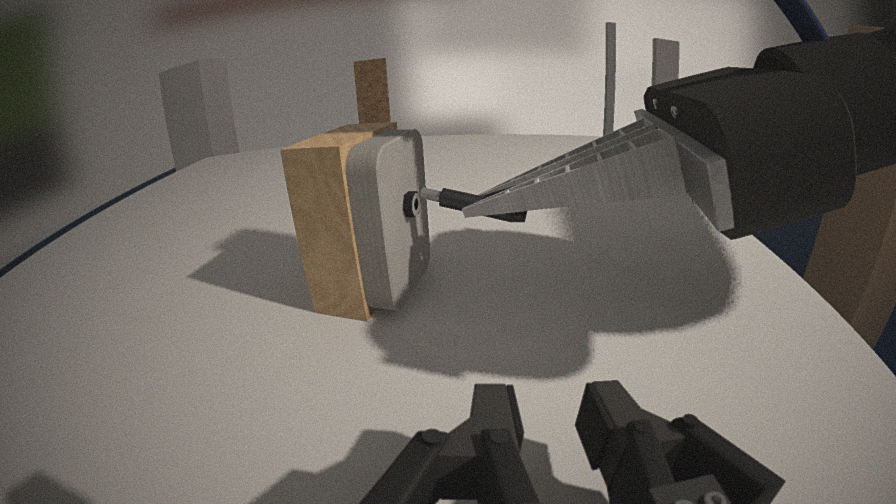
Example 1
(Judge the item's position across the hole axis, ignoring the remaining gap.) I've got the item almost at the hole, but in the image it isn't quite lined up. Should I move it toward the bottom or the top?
bottom
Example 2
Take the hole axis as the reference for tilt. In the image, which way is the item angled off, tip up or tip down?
Tip up
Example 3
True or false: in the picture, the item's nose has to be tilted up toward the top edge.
False
